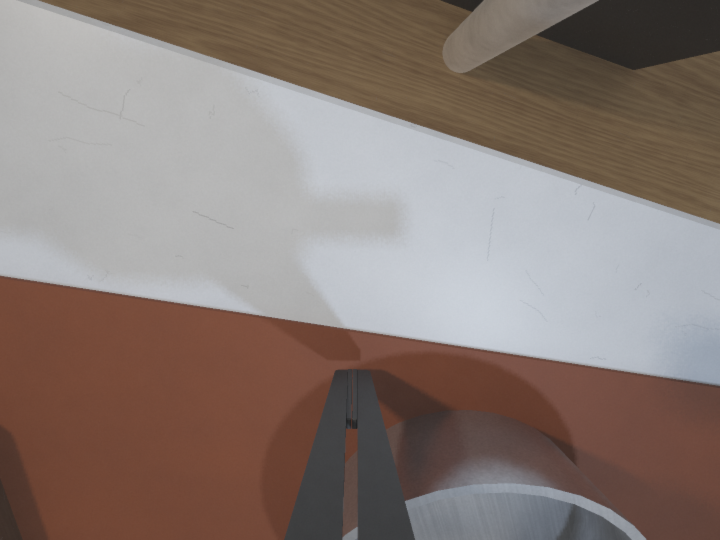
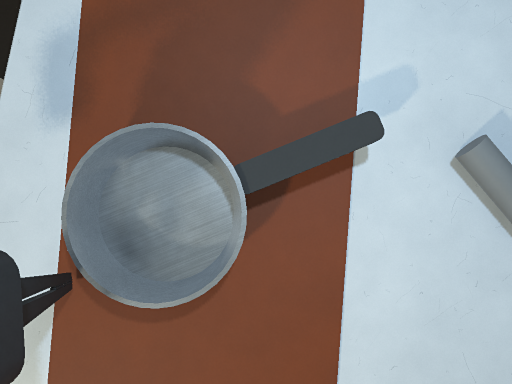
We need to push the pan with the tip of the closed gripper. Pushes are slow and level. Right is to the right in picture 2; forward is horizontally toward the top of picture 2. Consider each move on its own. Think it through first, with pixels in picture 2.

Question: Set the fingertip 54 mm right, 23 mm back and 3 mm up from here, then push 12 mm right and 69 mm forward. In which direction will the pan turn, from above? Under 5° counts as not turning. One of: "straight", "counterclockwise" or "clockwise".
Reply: Center of mass: (173, 209)
Path: (138, 311) to (155, 220)
Looking along the push, its line passes 13 mm left of the center of mass.
Pushing on the left turns it clockwise.
Answer: clockwise

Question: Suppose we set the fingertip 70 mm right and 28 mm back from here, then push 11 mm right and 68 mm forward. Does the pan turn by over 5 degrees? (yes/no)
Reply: Center of mass: (173, 209)
Path: (160, 317) to (174, 228)
Looking along the push, its line passes 1 mm right of the center of mass.
That leaves almost no lever to turn it.
Answer: no

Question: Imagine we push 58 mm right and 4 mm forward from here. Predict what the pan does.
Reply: Center of mass: (173, 209)
Path: (69, 280) to (144, 275)
Looking along the push, its line passes 48 mm right of the center of mass.
Pushing on the right turns it counterclockwise.
Answer: It slides, and turns counterclockwise by about 15° (seen from above).

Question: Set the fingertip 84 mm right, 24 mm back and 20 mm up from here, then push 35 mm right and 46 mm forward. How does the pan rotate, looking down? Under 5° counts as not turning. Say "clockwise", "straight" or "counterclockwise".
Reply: Center of mass: (173, 209)
Path: (174, 318) to (222, 255)
Looking along the push, its line passes 50 mm right of the center of mass.
Pushing on the right turns it counterclockwise.
Answer: counterclockwise

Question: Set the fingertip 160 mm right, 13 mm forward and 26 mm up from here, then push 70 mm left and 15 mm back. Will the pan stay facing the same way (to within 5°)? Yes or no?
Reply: Center of mass: (173, 209)
Path: (279, 269) to (181, 290)
Looking along the push, its line passes 58 mm left of the center of mass.
Pushing on the left turns it clockwise.
Answer: No
